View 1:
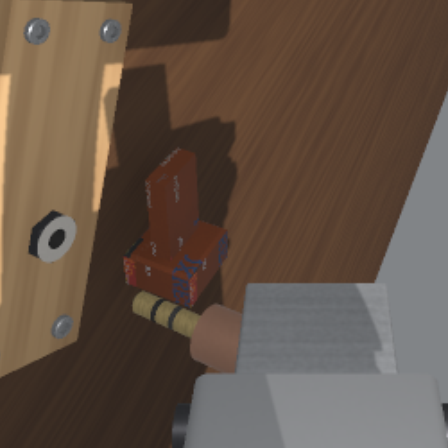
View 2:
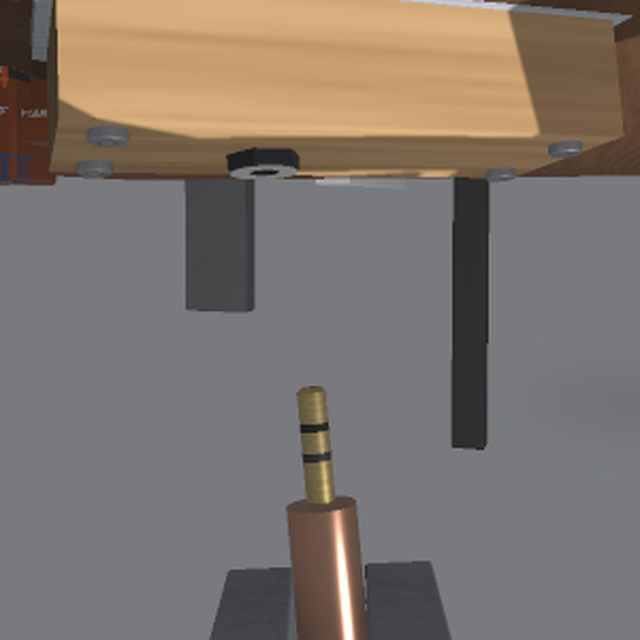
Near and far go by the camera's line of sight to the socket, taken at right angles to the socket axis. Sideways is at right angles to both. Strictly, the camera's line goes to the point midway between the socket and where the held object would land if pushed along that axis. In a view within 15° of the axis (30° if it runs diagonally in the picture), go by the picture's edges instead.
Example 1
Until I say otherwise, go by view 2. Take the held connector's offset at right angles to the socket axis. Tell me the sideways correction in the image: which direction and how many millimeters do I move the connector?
Left, 4.5 mm
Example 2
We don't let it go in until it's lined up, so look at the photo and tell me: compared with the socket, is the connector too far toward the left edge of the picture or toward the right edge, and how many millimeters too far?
Toward the right edge, 4.5 mm
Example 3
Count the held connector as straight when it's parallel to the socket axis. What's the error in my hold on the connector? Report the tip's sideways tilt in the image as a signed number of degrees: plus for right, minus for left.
-2°
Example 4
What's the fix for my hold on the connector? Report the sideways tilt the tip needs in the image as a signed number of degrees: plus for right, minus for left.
2°
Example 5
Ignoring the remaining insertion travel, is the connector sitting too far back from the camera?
No.
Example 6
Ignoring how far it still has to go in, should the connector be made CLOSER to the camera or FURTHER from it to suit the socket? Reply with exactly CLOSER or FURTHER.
FURTHER
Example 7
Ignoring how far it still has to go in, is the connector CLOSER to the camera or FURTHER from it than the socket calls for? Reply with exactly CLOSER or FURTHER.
CLOSER
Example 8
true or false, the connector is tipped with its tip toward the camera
true
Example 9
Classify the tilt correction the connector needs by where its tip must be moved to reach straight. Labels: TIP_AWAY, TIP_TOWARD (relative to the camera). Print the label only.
TIP_AWAY
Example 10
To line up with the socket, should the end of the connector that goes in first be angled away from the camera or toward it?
away
